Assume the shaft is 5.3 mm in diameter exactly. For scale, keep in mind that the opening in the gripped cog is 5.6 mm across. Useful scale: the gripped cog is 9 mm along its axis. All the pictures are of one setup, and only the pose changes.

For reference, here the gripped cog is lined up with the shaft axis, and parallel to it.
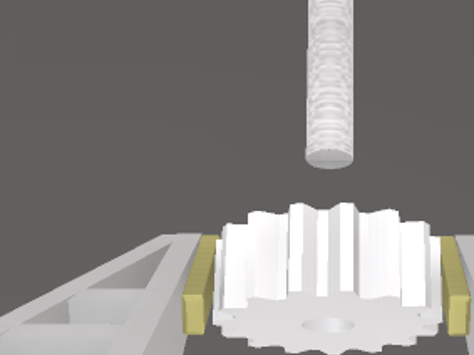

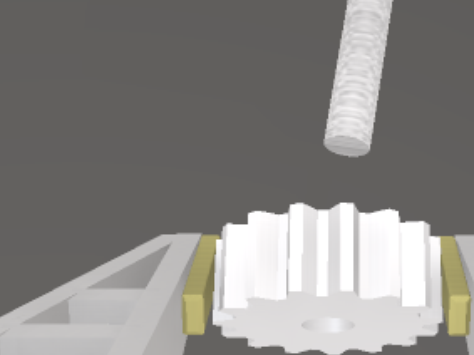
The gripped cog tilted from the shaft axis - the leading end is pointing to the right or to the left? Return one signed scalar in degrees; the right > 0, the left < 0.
-8
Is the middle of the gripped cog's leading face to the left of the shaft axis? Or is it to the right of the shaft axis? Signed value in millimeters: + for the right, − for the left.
-0.2
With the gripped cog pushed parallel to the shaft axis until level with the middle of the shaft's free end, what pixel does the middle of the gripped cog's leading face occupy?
[345, 139]
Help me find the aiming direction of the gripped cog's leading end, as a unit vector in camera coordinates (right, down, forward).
[0.00, -0.93, 0.37]

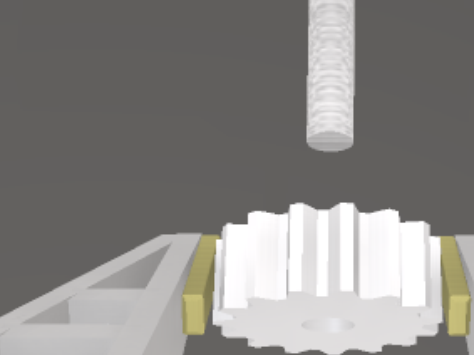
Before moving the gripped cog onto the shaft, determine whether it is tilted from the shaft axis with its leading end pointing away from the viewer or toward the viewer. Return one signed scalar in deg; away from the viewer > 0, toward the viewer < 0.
0
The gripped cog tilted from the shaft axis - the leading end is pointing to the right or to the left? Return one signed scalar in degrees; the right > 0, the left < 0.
0
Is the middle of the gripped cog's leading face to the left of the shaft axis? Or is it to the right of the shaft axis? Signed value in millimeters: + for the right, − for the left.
-0.1
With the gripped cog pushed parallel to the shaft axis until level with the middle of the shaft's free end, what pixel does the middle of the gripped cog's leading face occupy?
[329, 142]
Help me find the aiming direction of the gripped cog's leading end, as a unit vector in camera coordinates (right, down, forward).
[0.00, -0.93, 0.37]

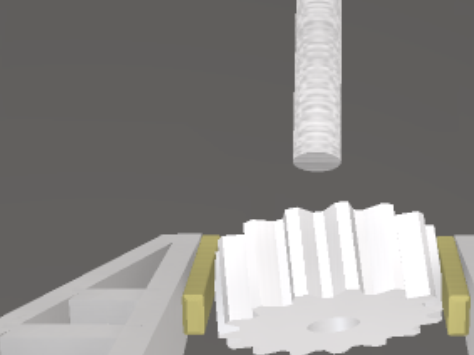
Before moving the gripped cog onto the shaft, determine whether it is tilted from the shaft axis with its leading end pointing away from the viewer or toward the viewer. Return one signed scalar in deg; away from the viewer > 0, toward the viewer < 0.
0
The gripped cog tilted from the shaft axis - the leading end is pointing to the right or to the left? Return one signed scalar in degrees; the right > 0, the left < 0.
-7
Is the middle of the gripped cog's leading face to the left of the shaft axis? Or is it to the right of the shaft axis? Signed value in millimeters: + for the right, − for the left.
0.9
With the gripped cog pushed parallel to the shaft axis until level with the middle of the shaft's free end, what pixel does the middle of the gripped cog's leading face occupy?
[324, 166]
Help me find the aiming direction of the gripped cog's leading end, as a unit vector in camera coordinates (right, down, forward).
[-0.12, -0.93, 0.35]

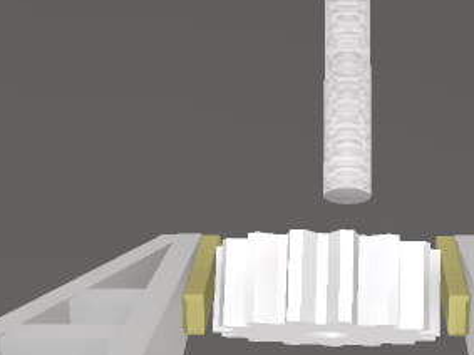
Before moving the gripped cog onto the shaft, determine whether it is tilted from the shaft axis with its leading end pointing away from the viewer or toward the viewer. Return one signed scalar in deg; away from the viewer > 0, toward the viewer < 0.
-7
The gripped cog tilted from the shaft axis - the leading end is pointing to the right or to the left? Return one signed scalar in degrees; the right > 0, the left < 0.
1
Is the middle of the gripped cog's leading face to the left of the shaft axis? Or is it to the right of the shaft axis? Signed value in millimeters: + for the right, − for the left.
-1.9
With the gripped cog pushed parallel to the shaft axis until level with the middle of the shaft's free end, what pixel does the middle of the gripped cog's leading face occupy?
[329, 193]
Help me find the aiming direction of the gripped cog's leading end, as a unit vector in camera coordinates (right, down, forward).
[0.02, -0.98, 0.21]

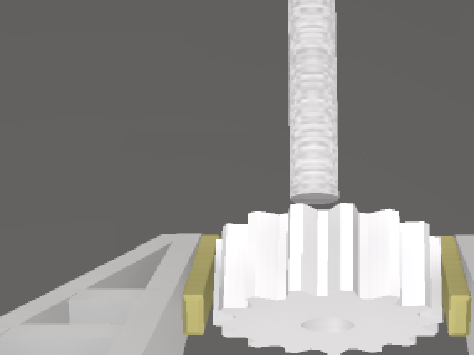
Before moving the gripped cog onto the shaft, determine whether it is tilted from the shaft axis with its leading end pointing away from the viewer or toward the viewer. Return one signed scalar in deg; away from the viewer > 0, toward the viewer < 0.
8
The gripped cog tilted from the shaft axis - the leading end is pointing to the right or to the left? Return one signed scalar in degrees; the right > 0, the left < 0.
1
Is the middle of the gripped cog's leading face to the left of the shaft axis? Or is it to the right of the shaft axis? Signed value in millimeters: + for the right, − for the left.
1.5
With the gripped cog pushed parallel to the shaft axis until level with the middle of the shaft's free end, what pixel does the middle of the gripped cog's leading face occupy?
[328, 201]
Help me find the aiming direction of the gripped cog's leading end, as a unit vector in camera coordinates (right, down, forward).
[0.00, -0.93, 0.37]

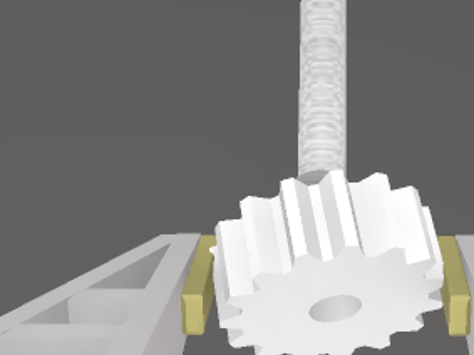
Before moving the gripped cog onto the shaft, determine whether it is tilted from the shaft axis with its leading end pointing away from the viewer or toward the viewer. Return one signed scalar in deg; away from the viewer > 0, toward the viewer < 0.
13
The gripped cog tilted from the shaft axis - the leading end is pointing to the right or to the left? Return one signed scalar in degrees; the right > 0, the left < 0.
-10
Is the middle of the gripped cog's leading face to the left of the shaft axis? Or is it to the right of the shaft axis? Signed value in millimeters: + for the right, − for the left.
0.0
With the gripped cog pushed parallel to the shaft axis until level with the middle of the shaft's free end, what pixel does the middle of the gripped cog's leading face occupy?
[321, 179]
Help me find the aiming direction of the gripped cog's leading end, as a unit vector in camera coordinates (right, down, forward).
[-0.19, -0.82, 0.54]

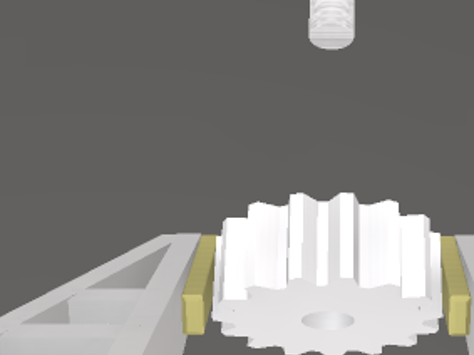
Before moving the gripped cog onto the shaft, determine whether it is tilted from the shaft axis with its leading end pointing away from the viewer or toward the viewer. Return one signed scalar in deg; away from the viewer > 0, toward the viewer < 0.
0
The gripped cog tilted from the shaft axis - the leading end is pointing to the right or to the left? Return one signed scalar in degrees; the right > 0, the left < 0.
0
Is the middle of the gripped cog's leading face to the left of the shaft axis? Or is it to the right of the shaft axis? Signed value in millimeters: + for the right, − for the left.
-0.1
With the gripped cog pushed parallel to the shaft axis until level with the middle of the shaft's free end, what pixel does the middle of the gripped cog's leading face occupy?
[330, 37]
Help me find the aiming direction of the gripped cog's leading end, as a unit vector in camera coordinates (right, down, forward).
[0.00, -0.90, 0.43]
